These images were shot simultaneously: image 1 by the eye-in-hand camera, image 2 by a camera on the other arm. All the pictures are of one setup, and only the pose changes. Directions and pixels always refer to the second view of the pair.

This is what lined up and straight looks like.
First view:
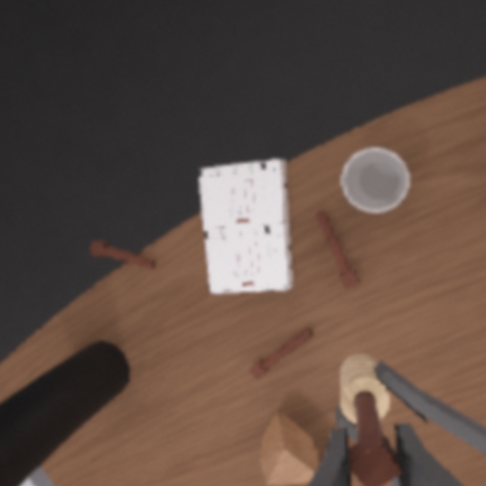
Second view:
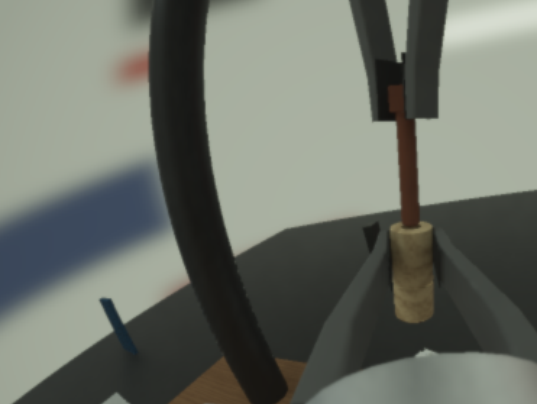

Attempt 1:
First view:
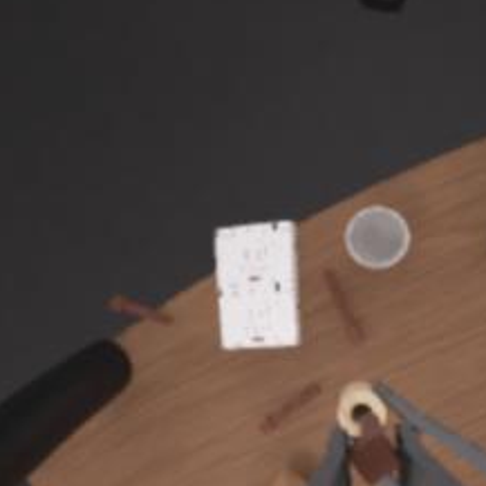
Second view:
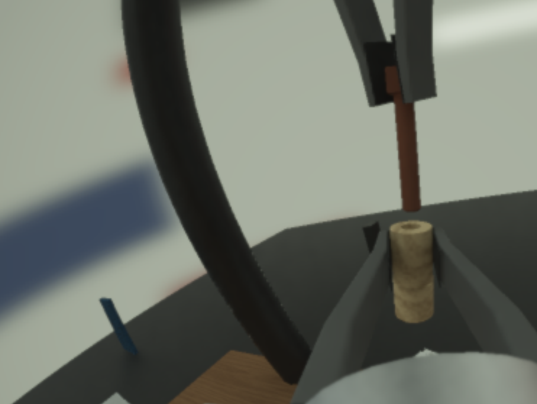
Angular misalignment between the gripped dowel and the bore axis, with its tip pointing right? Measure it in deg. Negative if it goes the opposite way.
1
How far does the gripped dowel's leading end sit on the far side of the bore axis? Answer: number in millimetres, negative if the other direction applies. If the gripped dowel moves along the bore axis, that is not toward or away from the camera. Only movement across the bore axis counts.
-5
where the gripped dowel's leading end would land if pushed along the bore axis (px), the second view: (412, 228)
